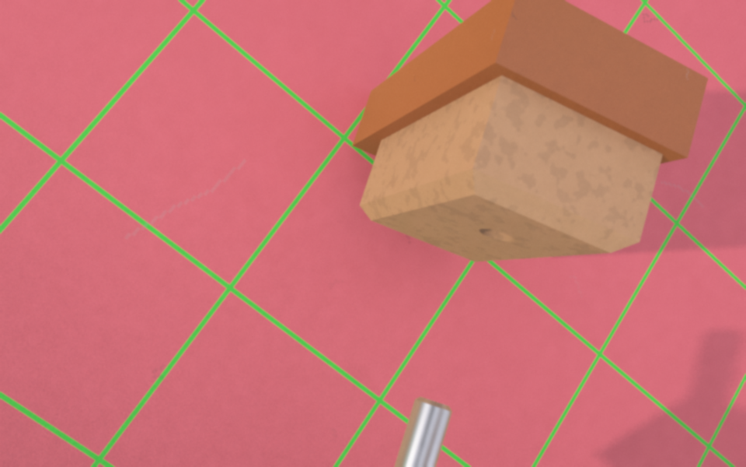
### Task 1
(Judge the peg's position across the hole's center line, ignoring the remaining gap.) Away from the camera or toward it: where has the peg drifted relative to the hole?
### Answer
Toward it
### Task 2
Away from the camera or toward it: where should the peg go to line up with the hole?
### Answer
Away from it
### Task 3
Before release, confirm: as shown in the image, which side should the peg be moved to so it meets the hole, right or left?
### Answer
Right
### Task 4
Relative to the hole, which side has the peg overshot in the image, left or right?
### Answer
Left
